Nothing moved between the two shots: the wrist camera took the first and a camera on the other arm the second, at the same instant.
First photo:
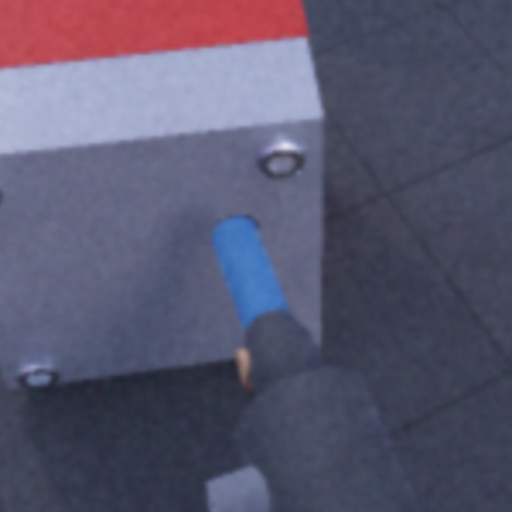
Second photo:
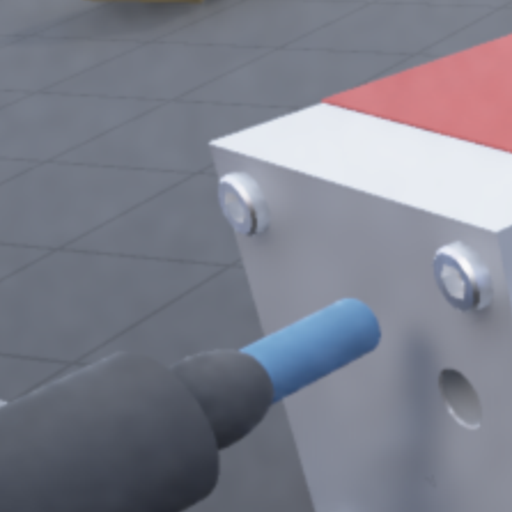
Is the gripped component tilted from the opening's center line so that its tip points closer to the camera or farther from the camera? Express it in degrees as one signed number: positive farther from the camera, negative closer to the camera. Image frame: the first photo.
+3

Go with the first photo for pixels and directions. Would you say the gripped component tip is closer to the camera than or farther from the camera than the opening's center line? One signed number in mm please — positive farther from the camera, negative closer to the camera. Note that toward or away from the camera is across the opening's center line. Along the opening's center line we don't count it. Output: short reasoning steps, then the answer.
The first photo: tip at [232, 231], opening at [235, 230]
The second photo: tip at [359, 324], opening at [460, 398]
Let g be the gap along the axis, d the offset away from the first photo's camera, and s the offset to the right in the first photo
s ≈ -0.3 mm
In the first photo it looks 0.1 mm out along the axis: 0.81 g + 0.59 d = 0.1
In the second photo it looks -10.4 mm across the axis (down is positive): 0.88 d + 0.48 s = -10.4
Solving: g = 8.6 mm, d = -11.7 mm
Answer: -11.7
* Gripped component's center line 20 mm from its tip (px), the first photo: [287, 375]
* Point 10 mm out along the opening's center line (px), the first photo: [242, 295]
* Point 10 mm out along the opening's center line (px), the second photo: [378, 439]
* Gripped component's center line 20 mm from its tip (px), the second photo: [195, 408]
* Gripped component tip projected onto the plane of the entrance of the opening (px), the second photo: [432, 291]
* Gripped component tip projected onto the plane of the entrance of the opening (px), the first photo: [226, 175]

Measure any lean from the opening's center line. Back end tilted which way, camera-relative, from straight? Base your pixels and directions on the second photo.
Toward the camera.

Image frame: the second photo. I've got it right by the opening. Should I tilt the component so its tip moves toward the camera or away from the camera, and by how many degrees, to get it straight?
Tip toward the camera, 12°
